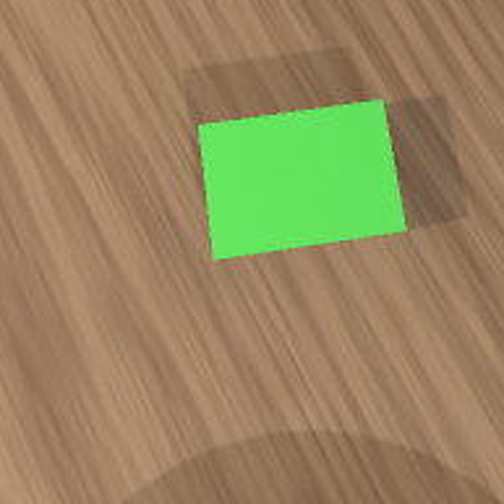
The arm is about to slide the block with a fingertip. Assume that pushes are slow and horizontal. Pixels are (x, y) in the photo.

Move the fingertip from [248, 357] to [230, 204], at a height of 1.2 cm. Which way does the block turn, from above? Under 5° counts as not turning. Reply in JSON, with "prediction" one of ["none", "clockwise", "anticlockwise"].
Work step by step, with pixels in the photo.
In the photo, it goes mostly up.
The center of mass is at [300, 180].
The push's line passes left of the center of mass.
Pushing up, left of the center of mass, turns it clockwise.
Answer: {"prediction": "clockwise"}
